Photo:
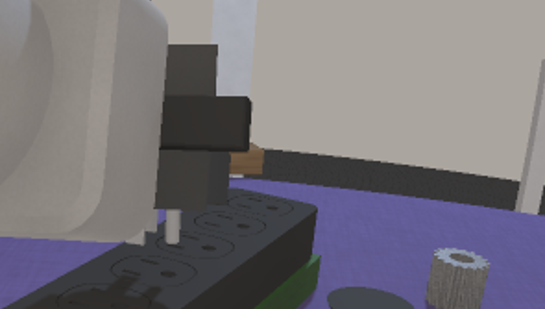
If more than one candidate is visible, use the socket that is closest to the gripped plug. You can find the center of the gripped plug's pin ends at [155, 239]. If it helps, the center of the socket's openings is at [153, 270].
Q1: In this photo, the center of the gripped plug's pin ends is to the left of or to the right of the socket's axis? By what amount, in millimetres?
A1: 0 mm
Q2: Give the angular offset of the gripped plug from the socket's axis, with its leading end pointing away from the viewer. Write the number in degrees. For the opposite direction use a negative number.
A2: +2
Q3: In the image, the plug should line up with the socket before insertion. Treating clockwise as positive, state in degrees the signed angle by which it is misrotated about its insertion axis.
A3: -10°
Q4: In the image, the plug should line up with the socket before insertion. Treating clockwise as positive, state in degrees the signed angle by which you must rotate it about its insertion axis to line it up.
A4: +10°
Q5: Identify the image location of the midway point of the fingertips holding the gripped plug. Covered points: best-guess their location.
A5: [160, 177]
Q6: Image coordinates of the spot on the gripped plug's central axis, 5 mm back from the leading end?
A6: [156, 226]
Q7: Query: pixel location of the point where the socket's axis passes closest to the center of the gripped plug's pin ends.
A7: [155, 238]
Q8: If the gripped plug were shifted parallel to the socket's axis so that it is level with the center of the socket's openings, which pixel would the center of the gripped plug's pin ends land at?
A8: [154, 271]
